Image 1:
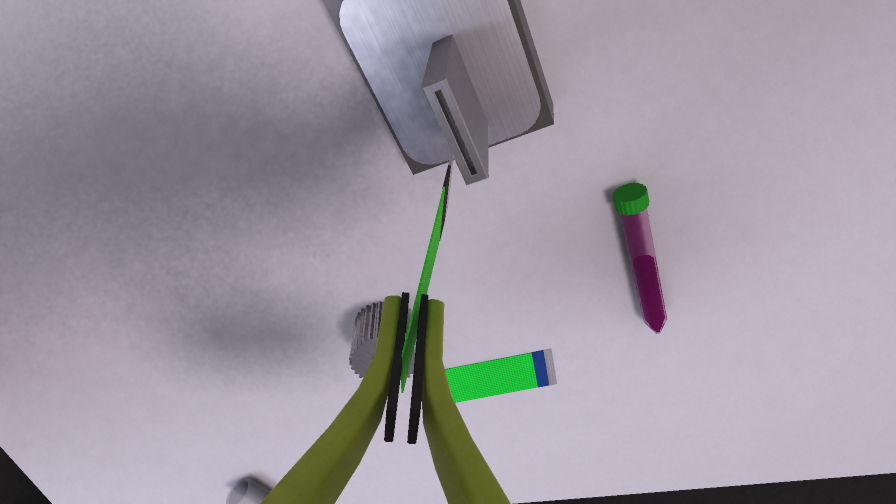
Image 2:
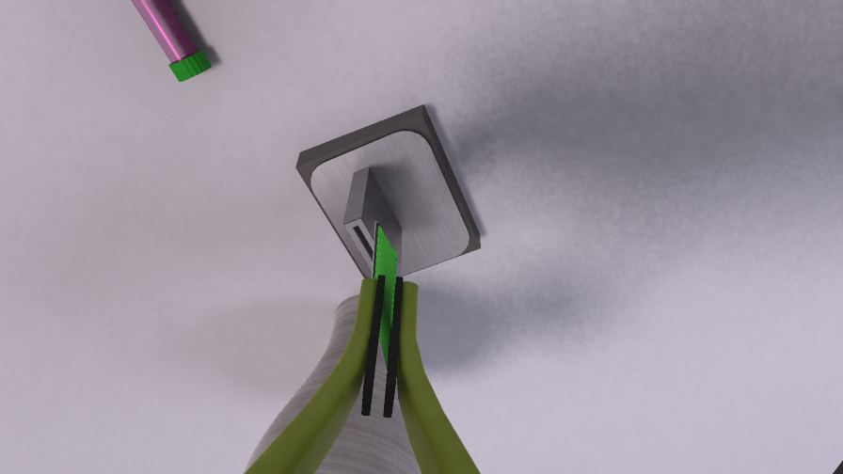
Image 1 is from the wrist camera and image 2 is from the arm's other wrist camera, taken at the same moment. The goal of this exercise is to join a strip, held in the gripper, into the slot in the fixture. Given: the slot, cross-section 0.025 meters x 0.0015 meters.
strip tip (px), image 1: [449, 182]
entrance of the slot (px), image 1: [456, 135]
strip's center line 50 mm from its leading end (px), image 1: [402, 377]
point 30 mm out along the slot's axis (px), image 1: [451, 195]
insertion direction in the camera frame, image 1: [0.05, -0.61, 0.79]
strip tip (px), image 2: [373, 261]
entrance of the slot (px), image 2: [373, 256]
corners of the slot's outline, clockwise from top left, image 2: [353, 227], [357, 226], [391, 283], [387, 284]
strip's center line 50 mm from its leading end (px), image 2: [391, 312]
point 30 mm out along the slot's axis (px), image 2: [366, 318]
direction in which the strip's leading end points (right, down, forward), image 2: [-0.17, -0.16, 0.97]
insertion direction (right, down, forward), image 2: [-0.02, -0.54, 0.84]
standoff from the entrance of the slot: 12.3 mm
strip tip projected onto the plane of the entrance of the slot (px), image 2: [375, 238]
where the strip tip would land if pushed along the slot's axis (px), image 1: [451, 159]
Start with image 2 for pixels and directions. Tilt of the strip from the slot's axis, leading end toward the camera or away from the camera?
away
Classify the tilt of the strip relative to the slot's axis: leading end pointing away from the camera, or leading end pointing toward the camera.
away
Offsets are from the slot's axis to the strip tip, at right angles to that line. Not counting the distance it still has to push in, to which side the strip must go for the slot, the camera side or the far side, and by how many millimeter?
To the far side, 7.2 mm.
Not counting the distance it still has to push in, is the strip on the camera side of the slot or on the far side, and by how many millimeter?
On the camera side, 7.2 mm.
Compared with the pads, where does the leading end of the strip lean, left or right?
left
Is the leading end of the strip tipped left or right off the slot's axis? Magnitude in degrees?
left, 5°
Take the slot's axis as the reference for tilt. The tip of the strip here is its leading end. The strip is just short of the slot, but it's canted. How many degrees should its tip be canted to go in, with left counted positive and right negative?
-5°
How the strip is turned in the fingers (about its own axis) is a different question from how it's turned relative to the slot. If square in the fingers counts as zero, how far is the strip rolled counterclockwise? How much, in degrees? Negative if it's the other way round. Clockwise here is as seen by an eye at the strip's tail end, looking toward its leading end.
2
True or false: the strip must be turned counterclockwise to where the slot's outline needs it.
True
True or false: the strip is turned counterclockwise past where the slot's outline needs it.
False
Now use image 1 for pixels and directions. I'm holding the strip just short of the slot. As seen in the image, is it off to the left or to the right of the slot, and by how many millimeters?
To the left, 0.7 mm
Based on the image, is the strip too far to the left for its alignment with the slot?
Yes
